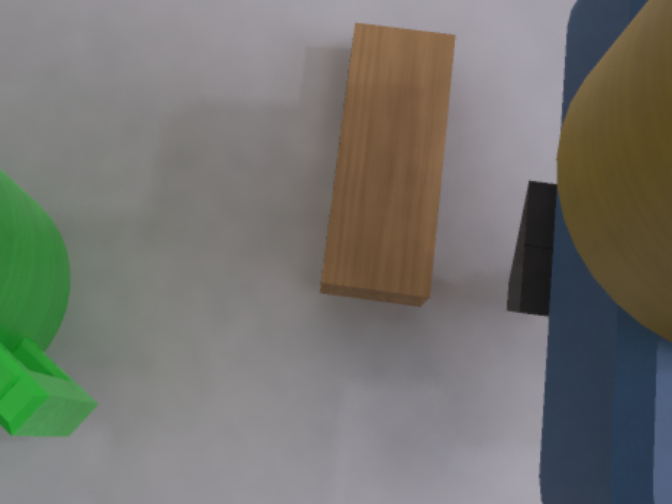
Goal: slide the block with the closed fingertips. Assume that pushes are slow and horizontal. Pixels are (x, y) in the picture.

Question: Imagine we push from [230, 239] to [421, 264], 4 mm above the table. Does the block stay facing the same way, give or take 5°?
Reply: No
